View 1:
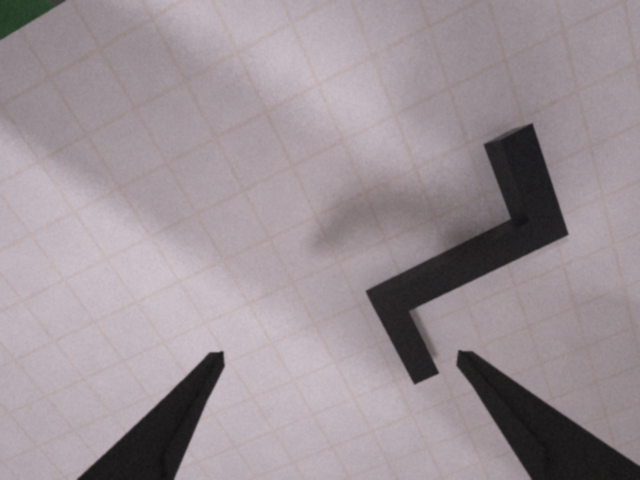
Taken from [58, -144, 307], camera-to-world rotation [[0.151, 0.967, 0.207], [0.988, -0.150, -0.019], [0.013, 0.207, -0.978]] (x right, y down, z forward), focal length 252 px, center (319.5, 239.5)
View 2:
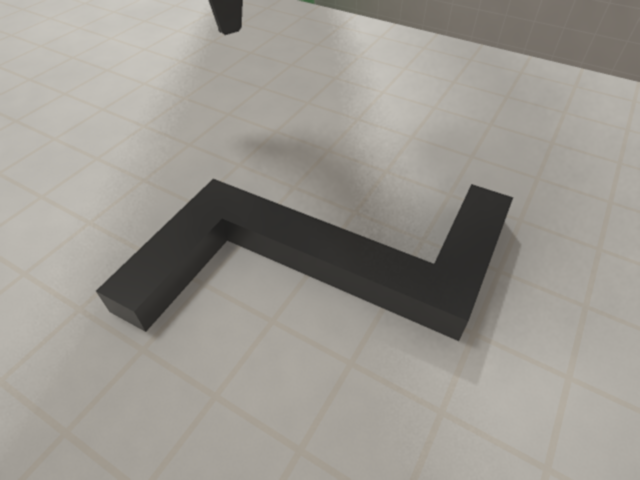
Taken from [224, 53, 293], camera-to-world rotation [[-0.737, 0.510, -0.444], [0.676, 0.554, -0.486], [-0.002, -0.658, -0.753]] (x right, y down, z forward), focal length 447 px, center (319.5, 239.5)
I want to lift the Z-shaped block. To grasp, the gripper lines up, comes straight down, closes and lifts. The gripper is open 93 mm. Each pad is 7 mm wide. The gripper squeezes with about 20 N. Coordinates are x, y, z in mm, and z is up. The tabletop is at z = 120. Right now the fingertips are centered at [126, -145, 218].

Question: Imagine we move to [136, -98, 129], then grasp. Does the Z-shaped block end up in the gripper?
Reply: No

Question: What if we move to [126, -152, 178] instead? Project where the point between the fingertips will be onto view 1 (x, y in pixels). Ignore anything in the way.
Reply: [321, 311]

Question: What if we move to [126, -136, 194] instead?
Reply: [354, 323]
